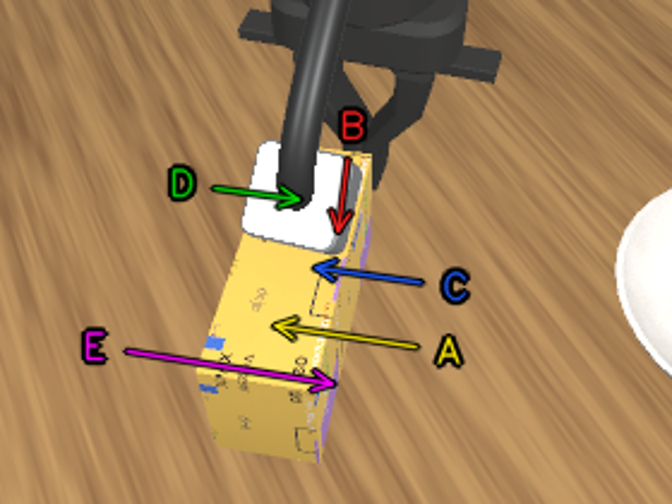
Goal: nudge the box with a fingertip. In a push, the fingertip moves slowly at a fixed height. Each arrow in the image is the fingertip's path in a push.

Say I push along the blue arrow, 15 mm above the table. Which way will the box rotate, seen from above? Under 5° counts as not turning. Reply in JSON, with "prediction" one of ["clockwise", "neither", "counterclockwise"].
{"prediction": "counterclockwise"}
